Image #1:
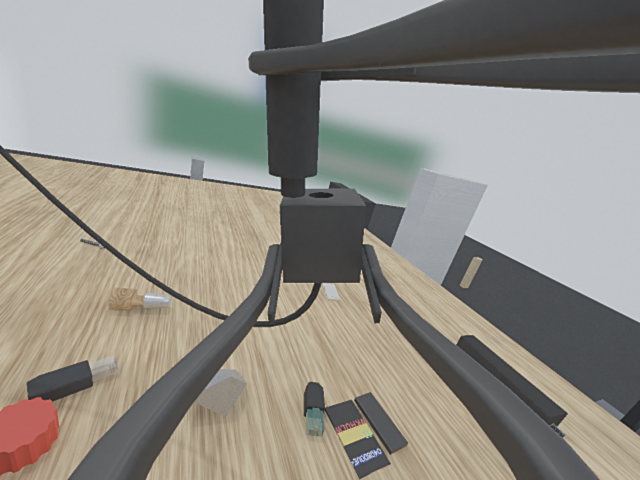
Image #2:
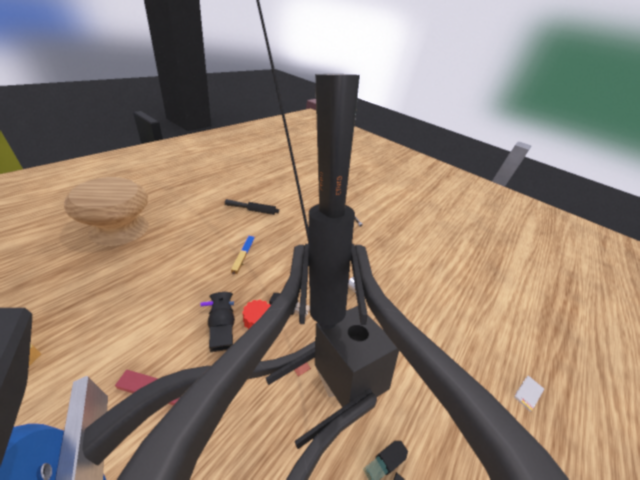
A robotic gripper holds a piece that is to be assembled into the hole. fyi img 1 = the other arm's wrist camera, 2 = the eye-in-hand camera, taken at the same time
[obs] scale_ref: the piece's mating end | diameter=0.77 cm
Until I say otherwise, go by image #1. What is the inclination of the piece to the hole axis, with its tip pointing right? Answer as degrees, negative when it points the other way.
-2

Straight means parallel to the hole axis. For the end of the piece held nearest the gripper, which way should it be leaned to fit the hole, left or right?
left

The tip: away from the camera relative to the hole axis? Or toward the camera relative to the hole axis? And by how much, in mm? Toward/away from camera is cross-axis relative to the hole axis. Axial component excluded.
9.1 mm toward

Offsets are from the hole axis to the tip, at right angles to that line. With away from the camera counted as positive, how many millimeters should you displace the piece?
9.1 mm

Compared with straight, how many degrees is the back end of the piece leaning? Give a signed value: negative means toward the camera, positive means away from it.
-2°

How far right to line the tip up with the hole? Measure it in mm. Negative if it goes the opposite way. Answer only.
9.3

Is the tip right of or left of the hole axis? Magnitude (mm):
9.3 mm left
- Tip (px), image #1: [292, 194]
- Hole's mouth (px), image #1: [321, 195]
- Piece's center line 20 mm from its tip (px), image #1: [293, 125]
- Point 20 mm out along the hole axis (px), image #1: [322, 133]
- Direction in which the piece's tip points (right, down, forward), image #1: [-0.03, 0.91, 0.42]
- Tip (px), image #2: [327, 322]
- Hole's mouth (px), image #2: [358, 332]
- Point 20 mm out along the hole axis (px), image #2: [363, 295]
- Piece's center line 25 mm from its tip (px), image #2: [329, 275]
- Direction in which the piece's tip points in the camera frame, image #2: [0.00, 0.84, 0.54]
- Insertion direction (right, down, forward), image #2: [-0.01, 0.87, 0.50]
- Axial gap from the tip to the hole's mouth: 2.4 mm
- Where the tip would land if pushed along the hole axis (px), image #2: [327, 326]
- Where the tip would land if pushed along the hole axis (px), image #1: [293, 202]

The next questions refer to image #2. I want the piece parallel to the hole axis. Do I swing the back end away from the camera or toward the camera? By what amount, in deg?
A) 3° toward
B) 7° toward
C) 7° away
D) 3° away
D

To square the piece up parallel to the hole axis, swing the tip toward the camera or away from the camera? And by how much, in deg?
3° toward

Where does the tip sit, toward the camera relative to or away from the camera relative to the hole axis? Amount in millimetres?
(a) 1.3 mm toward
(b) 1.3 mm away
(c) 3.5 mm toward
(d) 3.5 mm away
b
